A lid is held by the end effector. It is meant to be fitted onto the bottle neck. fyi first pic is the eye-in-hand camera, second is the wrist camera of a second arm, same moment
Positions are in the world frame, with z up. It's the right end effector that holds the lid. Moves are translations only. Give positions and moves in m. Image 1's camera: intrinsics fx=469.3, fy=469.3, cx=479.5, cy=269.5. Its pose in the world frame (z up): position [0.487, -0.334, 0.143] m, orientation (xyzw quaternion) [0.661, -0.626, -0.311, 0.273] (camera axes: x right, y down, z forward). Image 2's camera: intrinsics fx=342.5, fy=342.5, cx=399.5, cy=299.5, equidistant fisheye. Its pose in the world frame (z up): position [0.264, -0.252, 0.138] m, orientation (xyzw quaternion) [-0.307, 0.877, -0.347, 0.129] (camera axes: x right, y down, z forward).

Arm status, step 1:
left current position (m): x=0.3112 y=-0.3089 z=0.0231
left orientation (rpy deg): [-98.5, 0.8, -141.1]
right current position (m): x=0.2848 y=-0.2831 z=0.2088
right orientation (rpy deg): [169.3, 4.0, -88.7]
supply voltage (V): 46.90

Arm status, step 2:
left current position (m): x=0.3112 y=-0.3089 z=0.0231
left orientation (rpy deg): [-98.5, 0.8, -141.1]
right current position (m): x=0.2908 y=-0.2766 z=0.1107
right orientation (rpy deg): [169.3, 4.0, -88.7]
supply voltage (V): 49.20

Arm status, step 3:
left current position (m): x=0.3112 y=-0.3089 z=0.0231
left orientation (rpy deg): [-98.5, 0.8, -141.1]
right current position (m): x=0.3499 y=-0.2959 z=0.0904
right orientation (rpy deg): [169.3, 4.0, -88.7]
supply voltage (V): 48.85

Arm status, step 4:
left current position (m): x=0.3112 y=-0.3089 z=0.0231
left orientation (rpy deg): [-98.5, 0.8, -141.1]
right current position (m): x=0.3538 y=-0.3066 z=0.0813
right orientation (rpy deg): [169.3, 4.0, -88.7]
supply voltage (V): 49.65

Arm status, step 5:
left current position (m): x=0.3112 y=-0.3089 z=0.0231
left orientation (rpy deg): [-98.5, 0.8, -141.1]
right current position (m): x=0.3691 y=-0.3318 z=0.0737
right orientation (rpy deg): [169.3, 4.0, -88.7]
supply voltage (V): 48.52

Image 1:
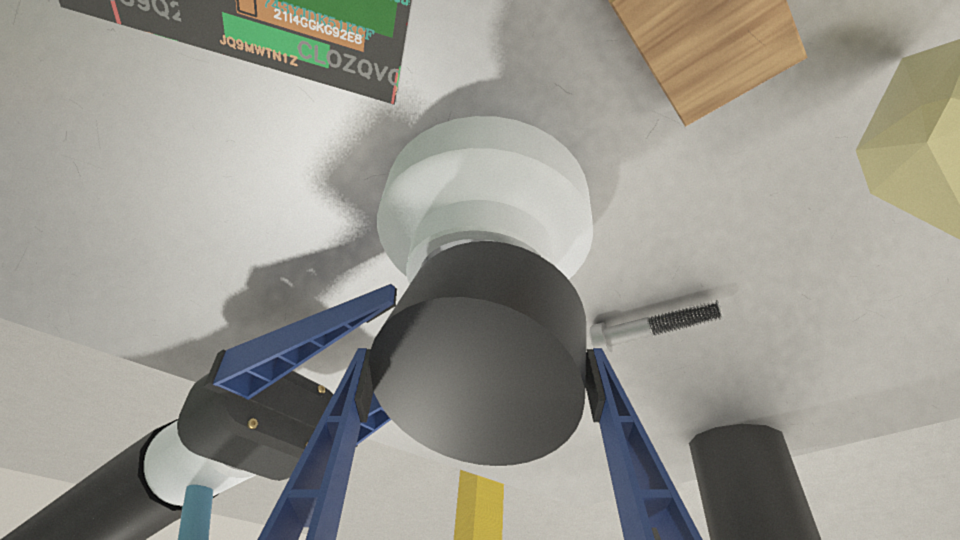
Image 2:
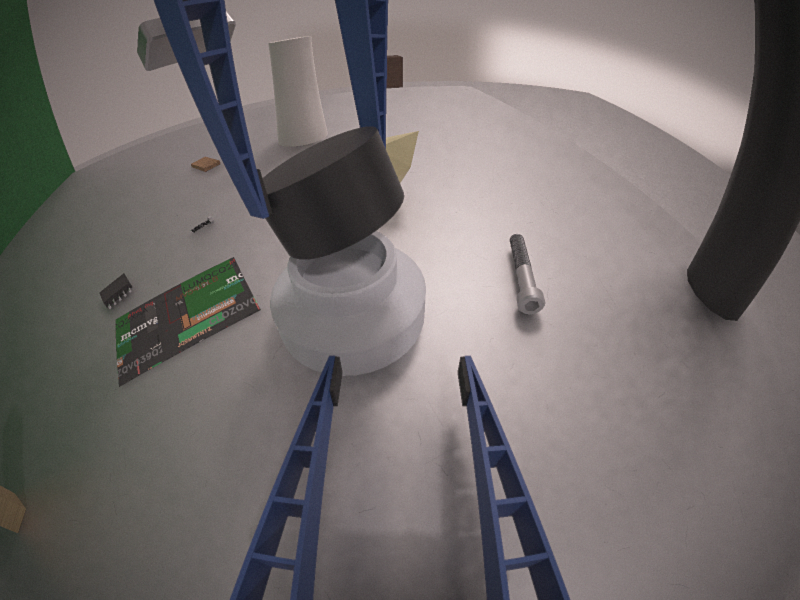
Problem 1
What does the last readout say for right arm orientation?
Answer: [169.3, 4.0, -88.7]
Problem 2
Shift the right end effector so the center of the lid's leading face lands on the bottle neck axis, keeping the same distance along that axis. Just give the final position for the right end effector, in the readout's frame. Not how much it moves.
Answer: x=0.3678 y=-0.3263 z=0.0737
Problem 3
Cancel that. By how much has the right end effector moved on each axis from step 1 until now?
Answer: x=0.0843 y=-0.0487 z=-0.1351
